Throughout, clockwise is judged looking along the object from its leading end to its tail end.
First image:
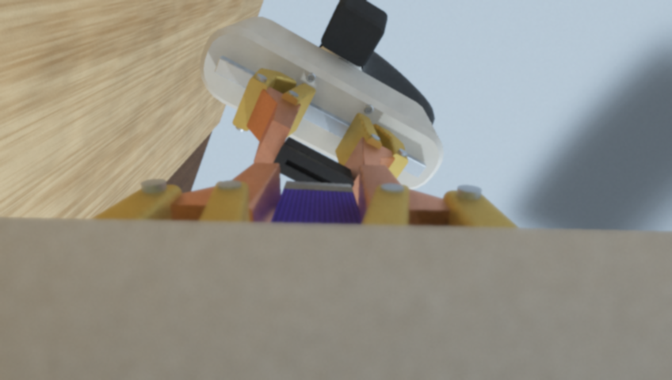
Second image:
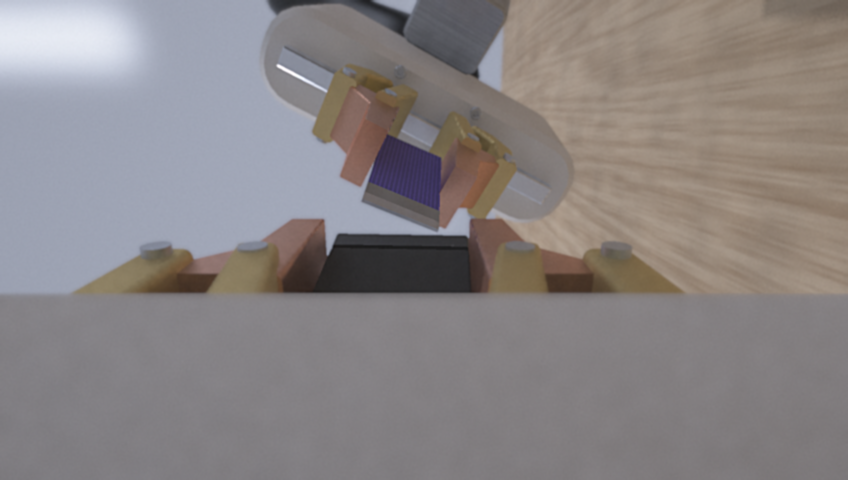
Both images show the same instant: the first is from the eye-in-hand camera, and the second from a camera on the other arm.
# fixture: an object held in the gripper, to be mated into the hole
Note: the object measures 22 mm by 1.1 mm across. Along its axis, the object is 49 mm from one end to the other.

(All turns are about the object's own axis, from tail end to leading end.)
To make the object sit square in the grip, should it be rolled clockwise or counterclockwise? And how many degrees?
2.9° clockwise
